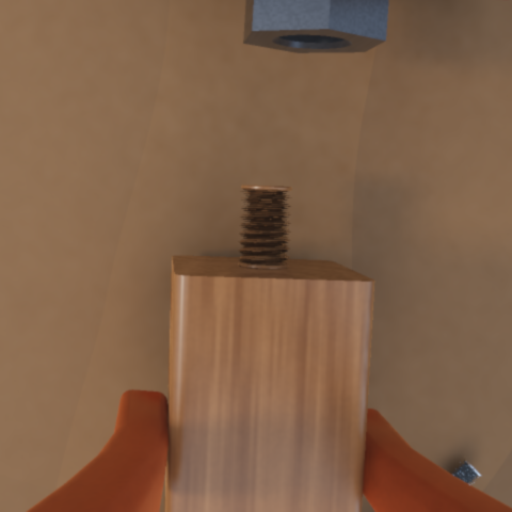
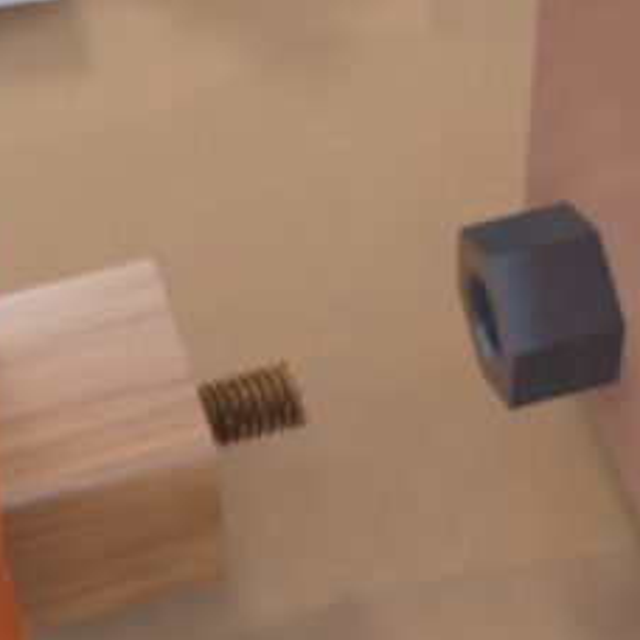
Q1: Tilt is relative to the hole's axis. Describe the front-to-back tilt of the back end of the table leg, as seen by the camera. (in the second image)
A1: Leaning toward the camera
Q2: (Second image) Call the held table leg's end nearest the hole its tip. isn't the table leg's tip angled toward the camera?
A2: no
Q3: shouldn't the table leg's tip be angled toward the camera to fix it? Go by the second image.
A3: yes
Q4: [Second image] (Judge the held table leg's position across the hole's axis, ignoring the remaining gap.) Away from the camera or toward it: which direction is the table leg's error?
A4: Away from the camera.
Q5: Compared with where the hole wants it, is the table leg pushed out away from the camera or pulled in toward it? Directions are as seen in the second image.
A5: Pushed out
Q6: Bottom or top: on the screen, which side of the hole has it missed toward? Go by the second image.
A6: bottom
